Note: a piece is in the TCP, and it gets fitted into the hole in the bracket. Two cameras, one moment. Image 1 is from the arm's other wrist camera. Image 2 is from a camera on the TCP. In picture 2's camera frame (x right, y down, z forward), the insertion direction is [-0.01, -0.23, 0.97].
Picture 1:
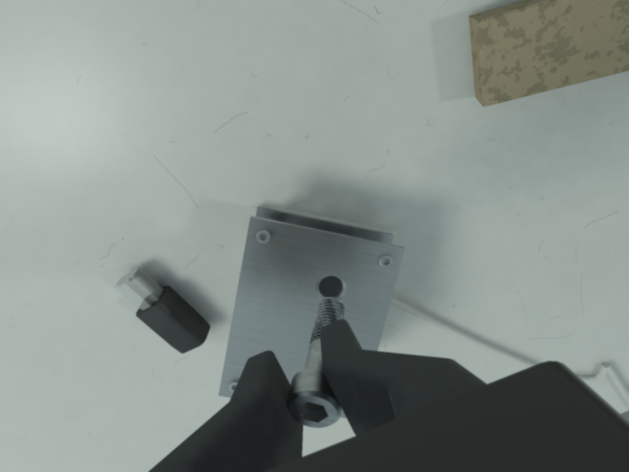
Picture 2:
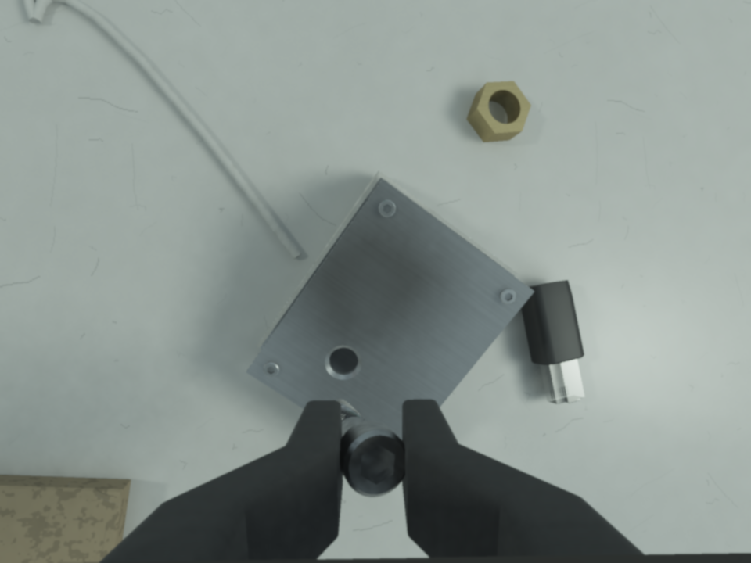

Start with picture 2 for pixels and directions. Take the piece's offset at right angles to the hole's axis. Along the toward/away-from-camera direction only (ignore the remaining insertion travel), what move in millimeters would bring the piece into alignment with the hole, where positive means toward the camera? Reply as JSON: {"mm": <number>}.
{"mm": 4}
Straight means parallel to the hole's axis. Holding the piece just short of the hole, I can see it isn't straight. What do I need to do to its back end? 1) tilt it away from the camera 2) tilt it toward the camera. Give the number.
1
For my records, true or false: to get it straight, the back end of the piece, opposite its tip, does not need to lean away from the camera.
False
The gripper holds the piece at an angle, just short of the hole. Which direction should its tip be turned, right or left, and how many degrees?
Right, 14 degrees
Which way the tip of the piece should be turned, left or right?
It should be turned to the right.
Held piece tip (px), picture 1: [331, 307]
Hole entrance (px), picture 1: [331, 288]
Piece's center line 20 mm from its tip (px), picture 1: [322, 359]
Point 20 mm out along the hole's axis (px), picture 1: [334, 311]
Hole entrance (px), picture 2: [343, 362]
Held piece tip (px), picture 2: [337, 414]
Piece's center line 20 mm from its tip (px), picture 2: [357, 438]
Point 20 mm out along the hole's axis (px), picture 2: [339, 392]
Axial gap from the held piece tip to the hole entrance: 25 mm
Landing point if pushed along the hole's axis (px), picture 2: [342, 374]
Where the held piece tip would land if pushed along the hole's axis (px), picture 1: [327, 279]
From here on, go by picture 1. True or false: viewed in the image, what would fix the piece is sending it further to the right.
True
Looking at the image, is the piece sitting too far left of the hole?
Yes
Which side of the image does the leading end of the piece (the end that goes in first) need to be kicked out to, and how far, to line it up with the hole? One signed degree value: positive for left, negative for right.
11°
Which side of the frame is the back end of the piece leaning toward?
Left
